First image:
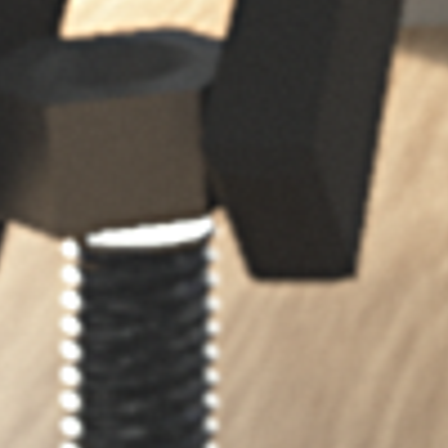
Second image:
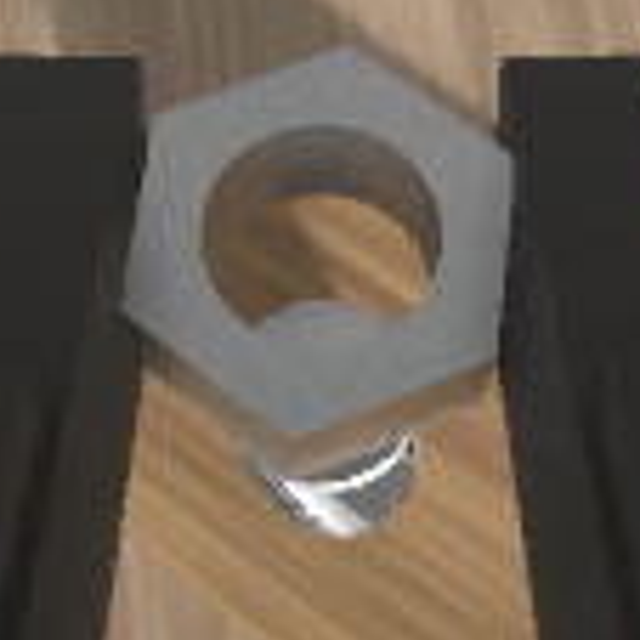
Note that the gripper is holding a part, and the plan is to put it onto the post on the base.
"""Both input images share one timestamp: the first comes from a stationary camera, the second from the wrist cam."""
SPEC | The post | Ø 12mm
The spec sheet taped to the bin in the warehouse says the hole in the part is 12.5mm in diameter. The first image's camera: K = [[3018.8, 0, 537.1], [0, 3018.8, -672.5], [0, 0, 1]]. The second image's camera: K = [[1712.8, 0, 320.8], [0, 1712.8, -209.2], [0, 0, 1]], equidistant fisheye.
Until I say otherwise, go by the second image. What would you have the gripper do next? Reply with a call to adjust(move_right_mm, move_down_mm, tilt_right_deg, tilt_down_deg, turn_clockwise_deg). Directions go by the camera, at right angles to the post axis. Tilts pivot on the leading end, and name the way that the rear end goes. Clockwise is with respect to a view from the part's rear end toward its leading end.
adjust(0.0, 5.1, -2, 6, 0)
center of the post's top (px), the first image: [141, 225]
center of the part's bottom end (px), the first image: [121, 193]
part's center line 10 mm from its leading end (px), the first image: [113, 65]
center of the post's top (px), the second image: [323, 393]
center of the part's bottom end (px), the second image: [321, 296]
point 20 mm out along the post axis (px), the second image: [308, 325]
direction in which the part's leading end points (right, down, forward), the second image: [0.00, 0.58, 0.82]
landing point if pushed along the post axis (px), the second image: [323, 309]
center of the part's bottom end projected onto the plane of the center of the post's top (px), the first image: [121, 240]

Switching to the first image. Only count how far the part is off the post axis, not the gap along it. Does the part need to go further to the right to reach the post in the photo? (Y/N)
Y

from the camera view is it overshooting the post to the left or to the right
to the left

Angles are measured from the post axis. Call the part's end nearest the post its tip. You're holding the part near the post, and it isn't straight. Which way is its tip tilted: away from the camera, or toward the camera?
away

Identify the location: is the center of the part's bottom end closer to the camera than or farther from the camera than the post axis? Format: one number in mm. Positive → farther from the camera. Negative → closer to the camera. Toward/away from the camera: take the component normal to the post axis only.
-5

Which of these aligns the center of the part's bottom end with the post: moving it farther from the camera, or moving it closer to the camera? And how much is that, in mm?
farther, 5 mm
